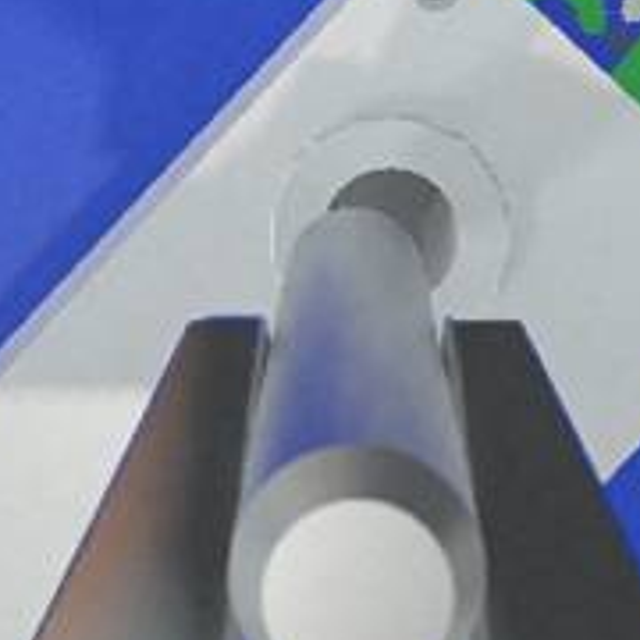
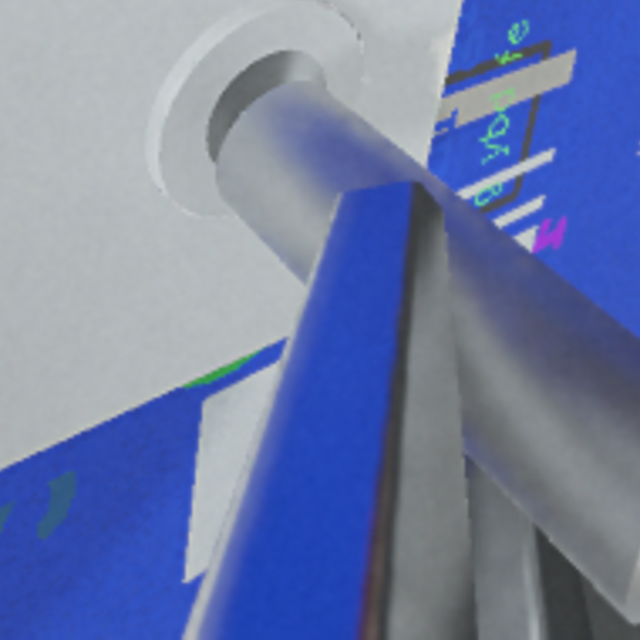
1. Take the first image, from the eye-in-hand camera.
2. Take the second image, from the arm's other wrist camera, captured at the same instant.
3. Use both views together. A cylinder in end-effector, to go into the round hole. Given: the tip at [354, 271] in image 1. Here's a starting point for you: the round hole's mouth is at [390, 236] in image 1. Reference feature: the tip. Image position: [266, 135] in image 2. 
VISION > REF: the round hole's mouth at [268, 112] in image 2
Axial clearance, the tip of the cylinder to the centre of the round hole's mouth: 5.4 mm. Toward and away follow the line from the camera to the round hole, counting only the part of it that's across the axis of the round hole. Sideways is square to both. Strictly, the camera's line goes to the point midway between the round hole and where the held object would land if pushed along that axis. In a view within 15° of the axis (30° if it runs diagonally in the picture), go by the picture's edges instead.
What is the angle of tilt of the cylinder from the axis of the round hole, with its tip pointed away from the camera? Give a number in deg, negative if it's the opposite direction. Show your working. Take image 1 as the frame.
If it were straight, the cylinder would be seen about 20° from end-on
It's seen about 18° from end-on
Its back end leans 20 - 18 = 2° closer to the camera, so its tip points farther from the camera
Final answer: 2
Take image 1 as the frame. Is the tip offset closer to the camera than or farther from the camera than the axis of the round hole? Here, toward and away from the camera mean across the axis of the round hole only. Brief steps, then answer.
Image 1: tip at [354, 271], round hole at [390, 236]
Image 2: tip at [266, 135], round hole at [268, 112]
Let g be the gap along the axis, d the offset away from image 1's camera, and s the offset to the right in image 1
s ≈ -3.9 mm
In image 1 it looks 3.0 mm out along the axis: 0.32 g + 0.95 d + 0.05 s = 3.0
In image 2 it looks 1.4 mm out along the axis: 0.75 g + 0.03 d + 0.67 s = 1.4
Solving: g = 5.3 mm, d = 1.6 mm
Final answer: Farther
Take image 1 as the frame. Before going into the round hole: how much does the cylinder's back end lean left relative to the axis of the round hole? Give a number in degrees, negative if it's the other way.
0
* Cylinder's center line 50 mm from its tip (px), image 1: [357, 577]
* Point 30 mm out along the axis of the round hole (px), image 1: [403, 365]
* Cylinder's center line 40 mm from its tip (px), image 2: [578, 417]
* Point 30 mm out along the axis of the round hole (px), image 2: [457, 296]
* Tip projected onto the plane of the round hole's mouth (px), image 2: [239, 107]
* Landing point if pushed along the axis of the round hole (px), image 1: [354, 252]
